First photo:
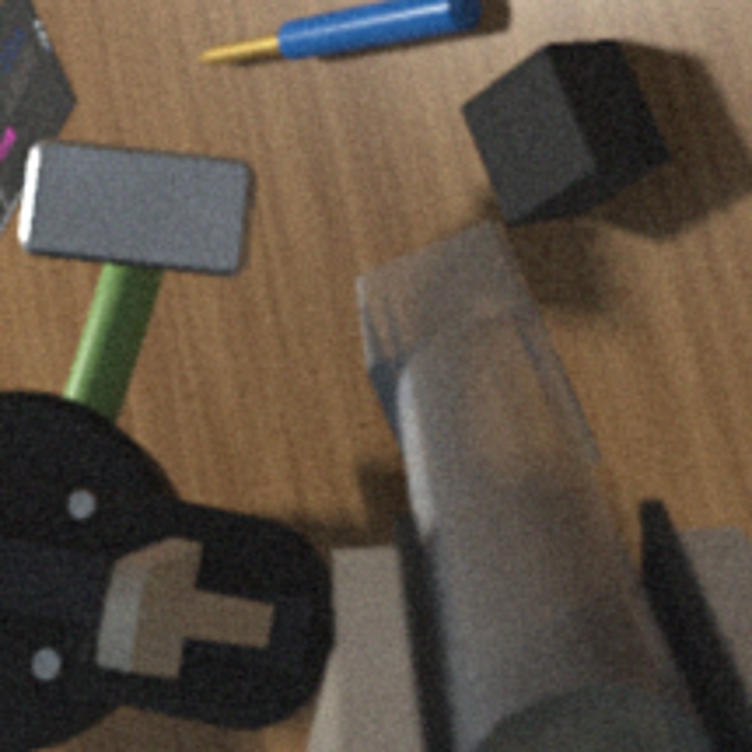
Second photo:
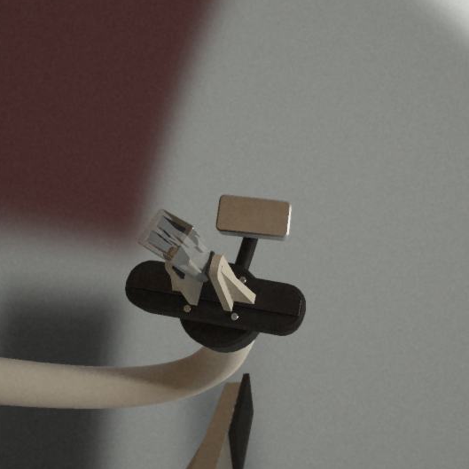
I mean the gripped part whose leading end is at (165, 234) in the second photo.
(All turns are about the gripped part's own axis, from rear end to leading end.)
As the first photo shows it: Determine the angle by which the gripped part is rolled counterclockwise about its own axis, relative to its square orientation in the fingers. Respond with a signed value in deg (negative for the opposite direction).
19

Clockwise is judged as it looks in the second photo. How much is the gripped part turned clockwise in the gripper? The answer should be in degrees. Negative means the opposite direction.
19
